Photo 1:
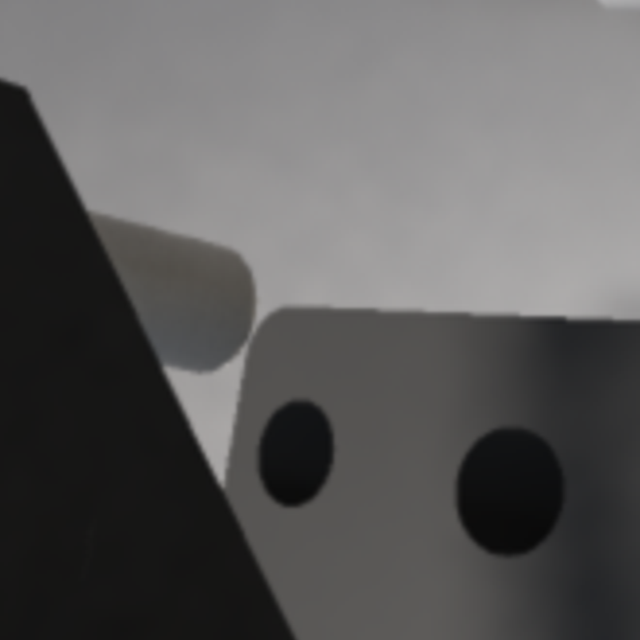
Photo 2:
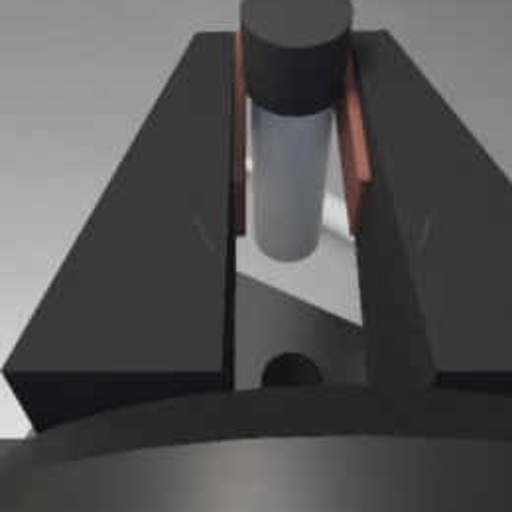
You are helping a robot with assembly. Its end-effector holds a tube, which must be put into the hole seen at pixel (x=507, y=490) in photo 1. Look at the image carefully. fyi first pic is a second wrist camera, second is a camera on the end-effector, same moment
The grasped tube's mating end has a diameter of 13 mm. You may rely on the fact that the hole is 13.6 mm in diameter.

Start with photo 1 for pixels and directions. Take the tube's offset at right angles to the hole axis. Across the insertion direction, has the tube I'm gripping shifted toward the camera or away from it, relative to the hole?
It has shifted away from the camera.
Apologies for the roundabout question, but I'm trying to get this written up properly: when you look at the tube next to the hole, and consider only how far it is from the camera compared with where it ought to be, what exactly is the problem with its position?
It's too far from the camera
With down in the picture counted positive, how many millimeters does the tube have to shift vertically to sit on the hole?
10.7 mm
